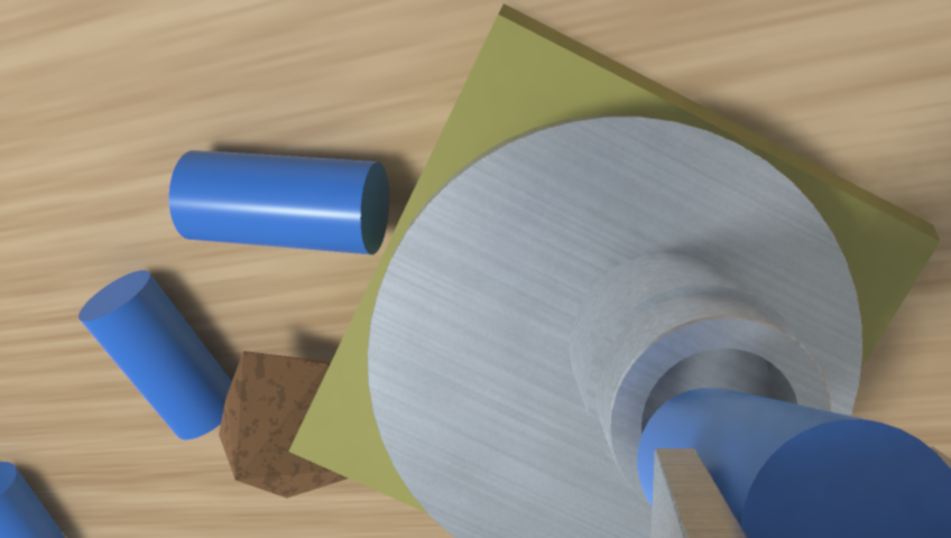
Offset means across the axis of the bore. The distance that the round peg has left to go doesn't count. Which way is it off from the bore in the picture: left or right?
Left

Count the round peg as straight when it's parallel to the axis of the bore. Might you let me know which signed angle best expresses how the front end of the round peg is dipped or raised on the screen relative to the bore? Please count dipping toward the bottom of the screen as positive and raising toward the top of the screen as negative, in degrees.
+17°

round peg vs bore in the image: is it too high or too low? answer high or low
low

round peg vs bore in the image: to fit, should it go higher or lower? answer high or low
high

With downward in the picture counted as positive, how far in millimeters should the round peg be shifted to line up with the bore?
-3.1 mm
